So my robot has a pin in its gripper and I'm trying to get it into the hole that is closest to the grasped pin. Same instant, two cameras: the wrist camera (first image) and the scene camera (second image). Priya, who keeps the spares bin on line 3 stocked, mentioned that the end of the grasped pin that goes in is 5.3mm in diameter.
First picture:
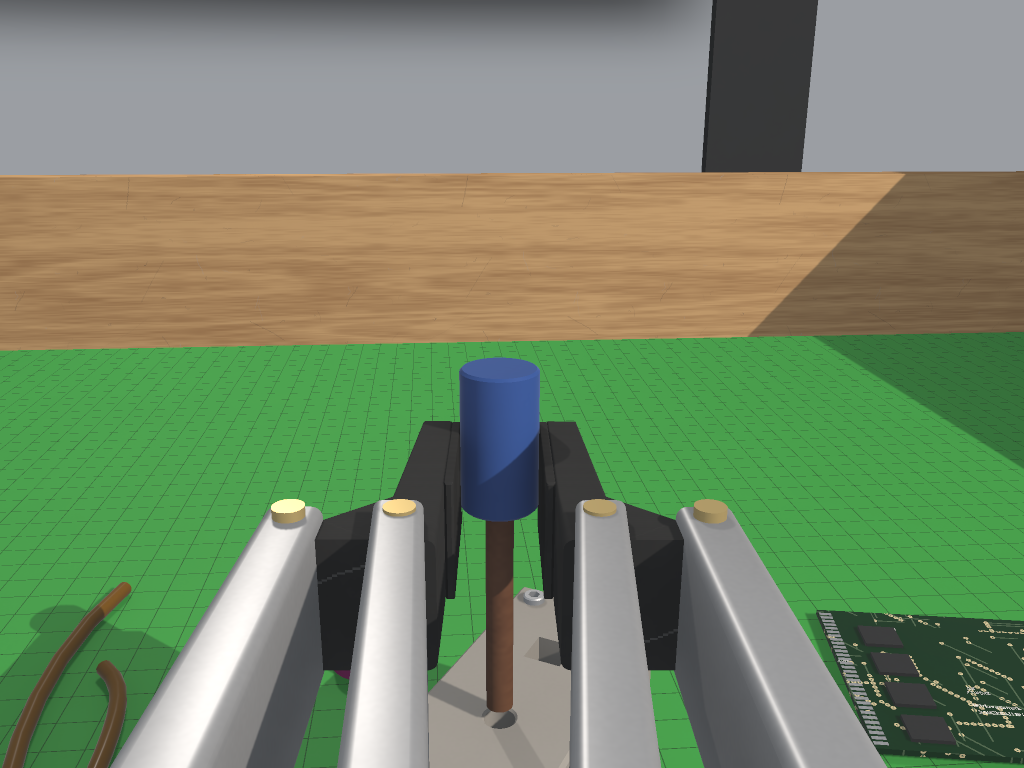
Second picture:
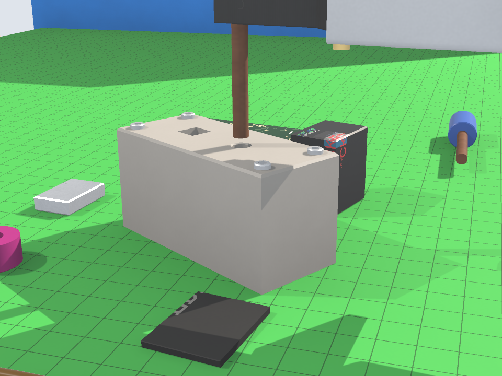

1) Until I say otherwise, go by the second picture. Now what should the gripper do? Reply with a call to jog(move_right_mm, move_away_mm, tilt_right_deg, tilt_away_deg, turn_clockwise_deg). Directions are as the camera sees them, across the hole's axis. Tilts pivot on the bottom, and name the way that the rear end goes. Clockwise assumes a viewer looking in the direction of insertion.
jog(0.0, 0.0, 0, 0, 0)
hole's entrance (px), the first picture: (499, 716)
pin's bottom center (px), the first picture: (499, 704)
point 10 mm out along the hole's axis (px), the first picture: (499, 673)
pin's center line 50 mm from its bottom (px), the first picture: (499, 470)
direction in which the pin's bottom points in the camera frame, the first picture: [0.00, 0.95, 0.30]
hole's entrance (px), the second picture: (240, 145)
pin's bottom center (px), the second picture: (240, 136)
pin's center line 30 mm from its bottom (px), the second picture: (239, 45)
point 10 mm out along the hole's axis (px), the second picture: (240, 115)
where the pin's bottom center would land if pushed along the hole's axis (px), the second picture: (240, 145)
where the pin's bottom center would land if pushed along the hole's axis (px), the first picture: (499, 717)
